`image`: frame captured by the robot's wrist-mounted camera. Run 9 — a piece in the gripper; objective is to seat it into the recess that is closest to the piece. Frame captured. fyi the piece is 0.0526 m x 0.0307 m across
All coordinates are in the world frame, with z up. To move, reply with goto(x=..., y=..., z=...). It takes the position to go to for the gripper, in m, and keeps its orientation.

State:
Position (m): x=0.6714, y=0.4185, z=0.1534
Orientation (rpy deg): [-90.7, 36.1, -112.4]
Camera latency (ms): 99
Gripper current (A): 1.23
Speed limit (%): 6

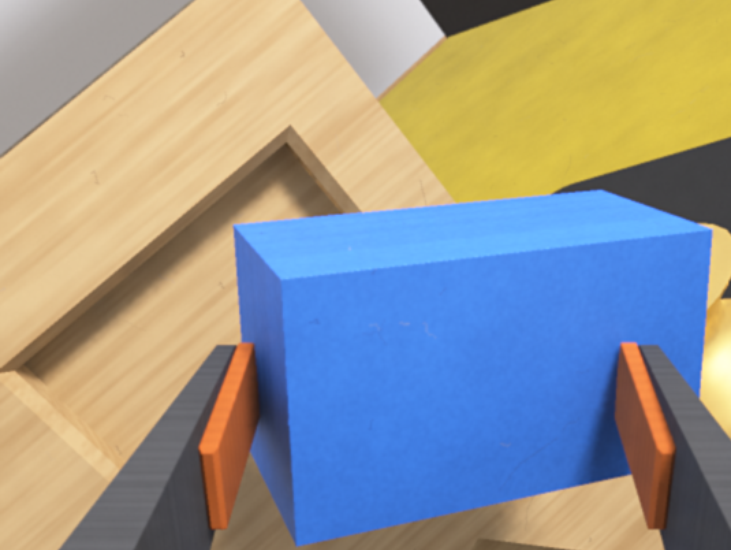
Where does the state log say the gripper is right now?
x=0.6714, y=0.4185, z=0.1534
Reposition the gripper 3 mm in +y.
goto(x=0.6714, y=0.4215, z=0.1534)
